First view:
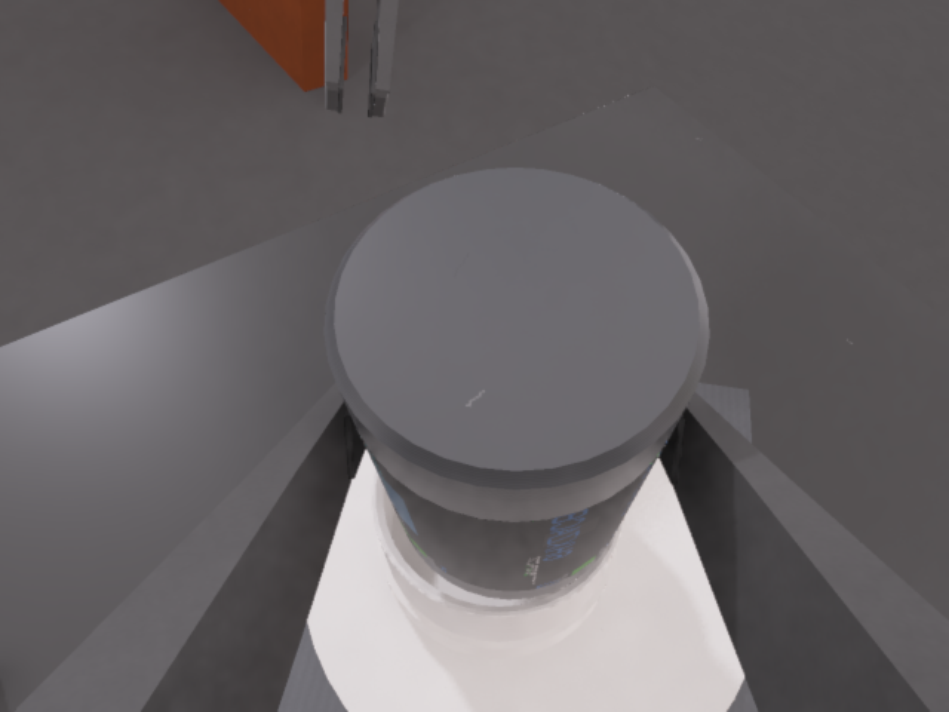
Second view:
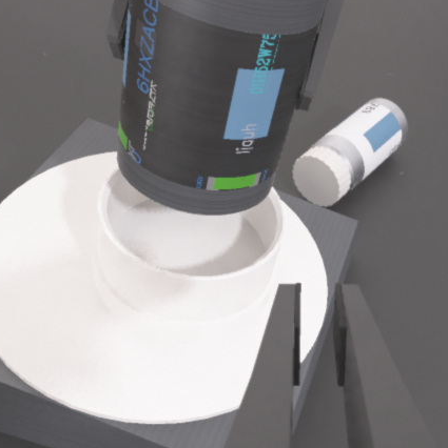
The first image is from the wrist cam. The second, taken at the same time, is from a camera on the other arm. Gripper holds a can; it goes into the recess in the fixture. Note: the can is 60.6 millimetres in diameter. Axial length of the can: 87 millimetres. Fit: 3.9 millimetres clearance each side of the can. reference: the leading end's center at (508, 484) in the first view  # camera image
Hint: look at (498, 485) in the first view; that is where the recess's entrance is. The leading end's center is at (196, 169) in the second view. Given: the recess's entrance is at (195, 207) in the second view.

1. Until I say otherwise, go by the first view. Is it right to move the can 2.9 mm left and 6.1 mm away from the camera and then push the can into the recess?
No. Swing the can's tail end 6° away from the camera, pivoting on its leading end. Then make that move, and slide it straight in.
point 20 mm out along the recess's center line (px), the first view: (499, 453)
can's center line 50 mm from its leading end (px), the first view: (511, 403)
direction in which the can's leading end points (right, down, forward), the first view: [0.02, 0.49, 0.87]
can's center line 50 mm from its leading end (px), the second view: (218, 48)
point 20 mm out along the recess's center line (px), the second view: (201, 169)
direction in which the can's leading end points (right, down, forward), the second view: [-0.25, 0.70, 0.67]
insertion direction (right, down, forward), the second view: [-0.22, 0.63, 0.74]
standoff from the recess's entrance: 14.2 mm
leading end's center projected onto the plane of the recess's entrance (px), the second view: (192, 195)
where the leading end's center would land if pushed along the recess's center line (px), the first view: (507, 505)
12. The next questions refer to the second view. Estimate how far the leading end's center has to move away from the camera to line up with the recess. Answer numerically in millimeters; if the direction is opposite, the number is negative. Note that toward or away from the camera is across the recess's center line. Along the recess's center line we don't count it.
-6.6
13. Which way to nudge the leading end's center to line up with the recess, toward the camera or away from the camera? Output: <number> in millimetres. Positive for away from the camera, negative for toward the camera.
-6.6
